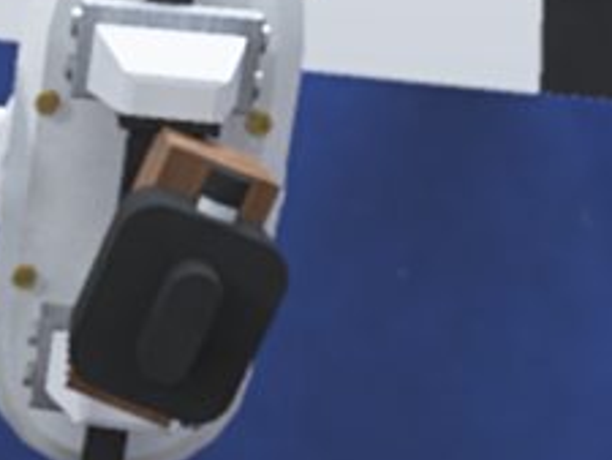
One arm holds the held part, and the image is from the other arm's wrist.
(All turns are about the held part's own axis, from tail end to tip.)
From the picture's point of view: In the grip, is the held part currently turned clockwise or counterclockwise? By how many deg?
Clockwise, 15°
